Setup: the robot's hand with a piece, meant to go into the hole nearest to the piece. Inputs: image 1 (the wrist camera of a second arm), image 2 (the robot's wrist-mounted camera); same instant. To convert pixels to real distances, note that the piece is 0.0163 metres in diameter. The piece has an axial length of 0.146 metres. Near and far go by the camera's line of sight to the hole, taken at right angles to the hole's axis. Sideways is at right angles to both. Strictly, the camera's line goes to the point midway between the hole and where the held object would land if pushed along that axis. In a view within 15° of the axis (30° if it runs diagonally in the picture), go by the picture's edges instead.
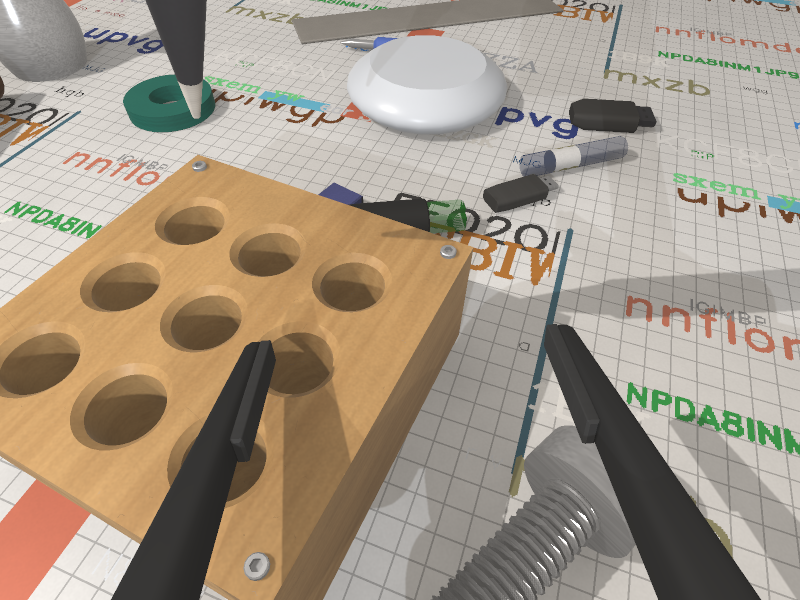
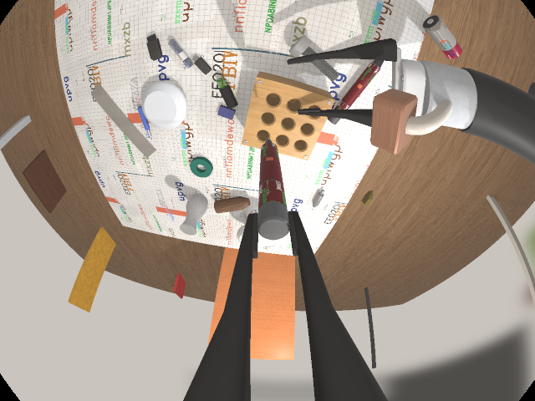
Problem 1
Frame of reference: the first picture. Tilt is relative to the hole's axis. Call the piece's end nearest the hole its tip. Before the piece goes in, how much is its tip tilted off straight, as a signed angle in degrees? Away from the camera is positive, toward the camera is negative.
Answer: +10°
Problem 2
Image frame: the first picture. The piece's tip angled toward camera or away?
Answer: away
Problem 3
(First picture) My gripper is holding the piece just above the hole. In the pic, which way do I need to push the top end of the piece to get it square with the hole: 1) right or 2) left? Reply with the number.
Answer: 2
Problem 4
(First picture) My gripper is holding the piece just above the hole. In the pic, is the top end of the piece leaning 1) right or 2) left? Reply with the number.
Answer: 1
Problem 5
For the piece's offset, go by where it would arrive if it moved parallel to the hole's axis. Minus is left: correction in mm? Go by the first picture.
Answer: 7.4 mm
